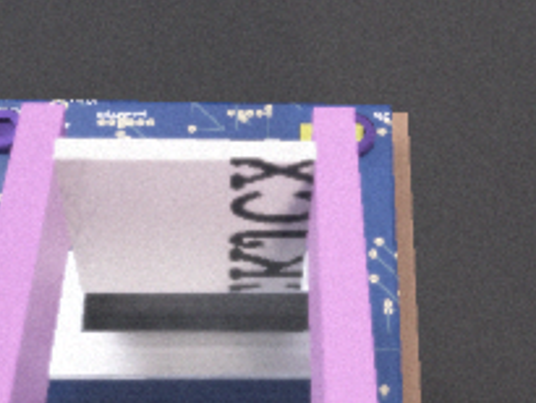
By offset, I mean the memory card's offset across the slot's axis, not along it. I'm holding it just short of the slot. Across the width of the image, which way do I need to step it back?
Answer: To the right.
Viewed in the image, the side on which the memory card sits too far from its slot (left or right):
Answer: Left
